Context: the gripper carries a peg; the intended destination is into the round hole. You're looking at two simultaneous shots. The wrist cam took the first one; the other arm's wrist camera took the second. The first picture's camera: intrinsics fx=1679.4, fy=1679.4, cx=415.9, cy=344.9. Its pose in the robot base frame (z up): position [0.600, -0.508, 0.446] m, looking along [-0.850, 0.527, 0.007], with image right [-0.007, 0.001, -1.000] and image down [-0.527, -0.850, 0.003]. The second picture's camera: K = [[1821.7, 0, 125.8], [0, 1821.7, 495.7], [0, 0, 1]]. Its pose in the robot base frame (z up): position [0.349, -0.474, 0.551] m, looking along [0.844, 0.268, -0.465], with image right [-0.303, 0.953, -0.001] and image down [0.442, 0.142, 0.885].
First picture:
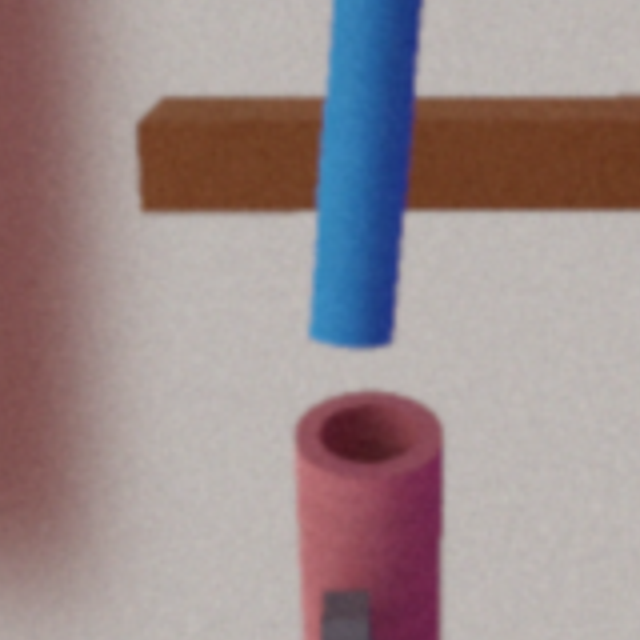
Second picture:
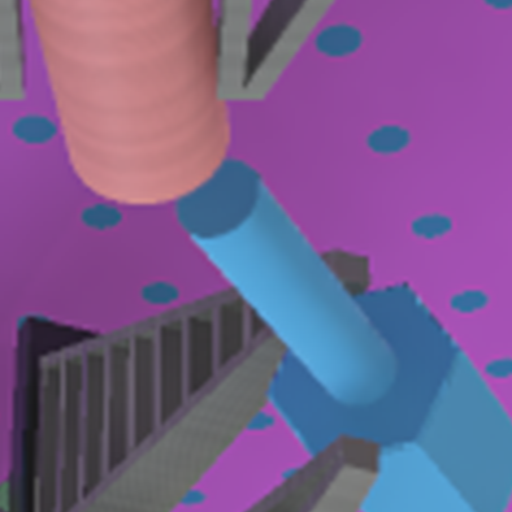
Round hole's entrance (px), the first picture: (368, 433)
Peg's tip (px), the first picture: (351, 337)
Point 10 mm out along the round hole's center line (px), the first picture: (367, 341)
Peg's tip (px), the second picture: (216, 197)
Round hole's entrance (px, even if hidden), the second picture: (148, 137)
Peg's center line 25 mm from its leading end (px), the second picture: (315, 317)
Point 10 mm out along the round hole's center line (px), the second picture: (162, 207)
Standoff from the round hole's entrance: 7.0 mm
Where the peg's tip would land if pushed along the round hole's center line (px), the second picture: (209, 148)
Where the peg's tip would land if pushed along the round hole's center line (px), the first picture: (352, 401)
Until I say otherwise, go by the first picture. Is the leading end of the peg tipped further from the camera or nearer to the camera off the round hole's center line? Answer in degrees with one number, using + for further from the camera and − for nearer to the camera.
-18
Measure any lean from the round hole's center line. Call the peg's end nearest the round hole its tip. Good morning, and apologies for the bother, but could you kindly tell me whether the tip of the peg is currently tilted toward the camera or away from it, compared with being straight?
Toward
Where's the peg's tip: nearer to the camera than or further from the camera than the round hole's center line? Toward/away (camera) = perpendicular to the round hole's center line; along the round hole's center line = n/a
Further
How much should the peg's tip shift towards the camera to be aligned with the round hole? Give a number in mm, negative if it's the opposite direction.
5.2
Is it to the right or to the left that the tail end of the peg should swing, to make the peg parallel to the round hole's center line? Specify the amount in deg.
5° left
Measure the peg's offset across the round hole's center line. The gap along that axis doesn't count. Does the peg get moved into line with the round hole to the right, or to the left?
right
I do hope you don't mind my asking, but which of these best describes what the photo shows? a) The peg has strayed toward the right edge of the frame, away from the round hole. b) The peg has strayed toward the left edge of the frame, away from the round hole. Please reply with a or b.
b
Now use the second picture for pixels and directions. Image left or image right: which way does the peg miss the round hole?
Image right
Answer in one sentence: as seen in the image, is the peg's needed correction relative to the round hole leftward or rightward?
Its needed correction is leftward.
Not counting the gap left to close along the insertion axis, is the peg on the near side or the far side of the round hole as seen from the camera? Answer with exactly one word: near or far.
near
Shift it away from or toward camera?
Away
